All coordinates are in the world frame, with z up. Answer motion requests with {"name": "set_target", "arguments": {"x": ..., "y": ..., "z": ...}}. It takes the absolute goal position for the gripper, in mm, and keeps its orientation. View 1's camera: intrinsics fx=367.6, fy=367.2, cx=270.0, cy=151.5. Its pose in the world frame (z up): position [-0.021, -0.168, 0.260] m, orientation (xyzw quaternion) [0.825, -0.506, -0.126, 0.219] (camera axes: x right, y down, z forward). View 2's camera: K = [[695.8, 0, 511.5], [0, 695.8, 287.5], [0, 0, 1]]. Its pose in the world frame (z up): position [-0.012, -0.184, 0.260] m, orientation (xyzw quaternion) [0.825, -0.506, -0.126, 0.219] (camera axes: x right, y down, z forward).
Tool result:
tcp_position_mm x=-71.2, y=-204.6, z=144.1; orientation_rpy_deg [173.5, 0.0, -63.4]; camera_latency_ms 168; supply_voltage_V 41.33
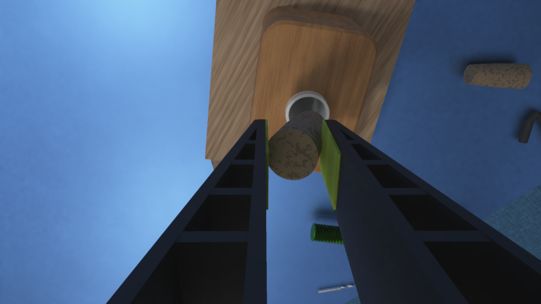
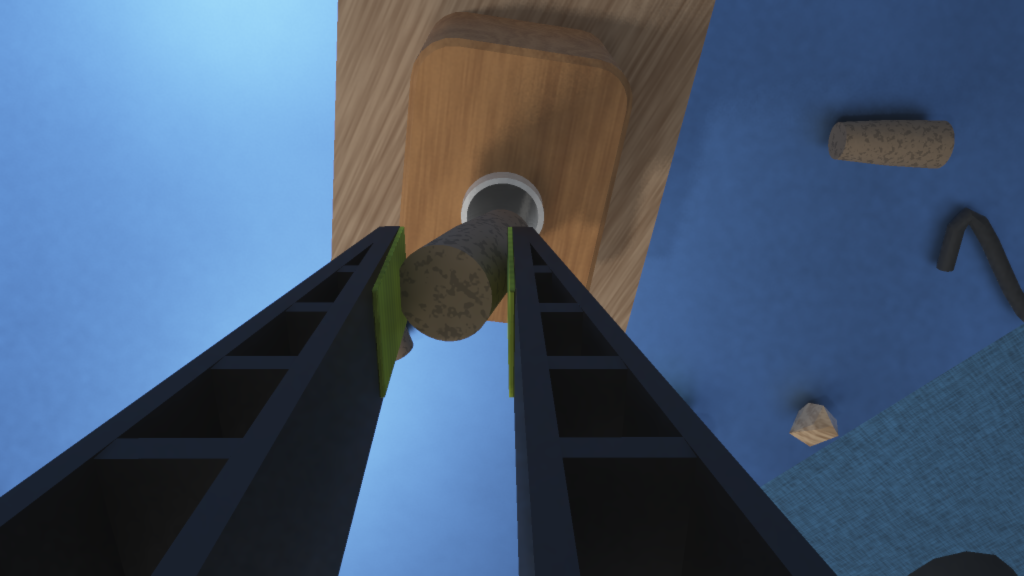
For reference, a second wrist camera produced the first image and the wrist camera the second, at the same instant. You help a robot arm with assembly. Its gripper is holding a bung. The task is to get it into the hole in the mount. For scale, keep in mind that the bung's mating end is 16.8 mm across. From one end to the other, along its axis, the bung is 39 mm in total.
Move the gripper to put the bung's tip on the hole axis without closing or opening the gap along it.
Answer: {"name": "set_target", "arguments": {"x": -70.4, "y": -204.3, "z": 144.1}}

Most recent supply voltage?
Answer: 41.33 V
